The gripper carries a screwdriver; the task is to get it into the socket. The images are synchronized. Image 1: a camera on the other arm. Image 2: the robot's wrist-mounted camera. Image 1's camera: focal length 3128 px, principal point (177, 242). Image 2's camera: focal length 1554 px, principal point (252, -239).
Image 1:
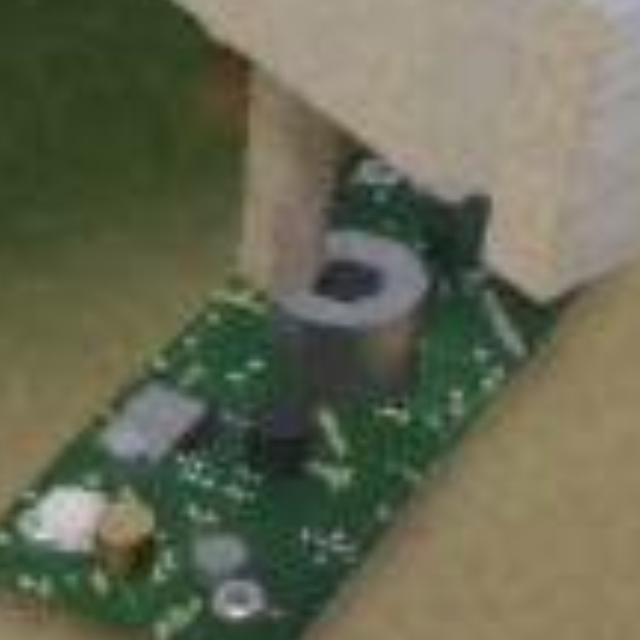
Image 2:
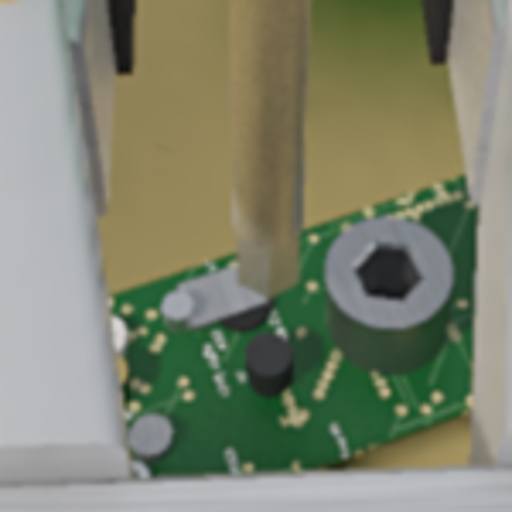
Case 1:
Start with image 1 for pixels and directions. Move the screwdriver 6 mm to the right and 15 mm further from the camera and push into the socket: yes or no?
No. Swing the screwdriver's back end 2.3 deg to the left, pivoting on its tip. Turn it 18.4 deg anticlockwise, as seen from its back end. Then make that move, and push it straight in.
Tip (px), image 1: (281, 273)
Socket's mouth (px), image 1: (345, 276)
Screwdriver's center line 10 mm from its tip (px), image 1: (289, 180)
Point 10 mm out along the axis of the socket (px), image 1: (350, 190)
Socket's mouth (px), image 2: (388, 270)
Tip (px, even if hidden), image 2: (267, 270)
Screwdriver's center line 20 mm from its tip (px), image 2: (268, 163)
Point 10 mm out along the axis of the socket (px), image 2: (389, 221)
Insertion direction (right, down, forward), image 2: [0.04, 0.78, 0.62]
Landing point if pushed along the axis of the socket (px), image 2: (270, 321)
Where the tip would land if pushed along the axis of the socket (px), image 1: (277, 366)
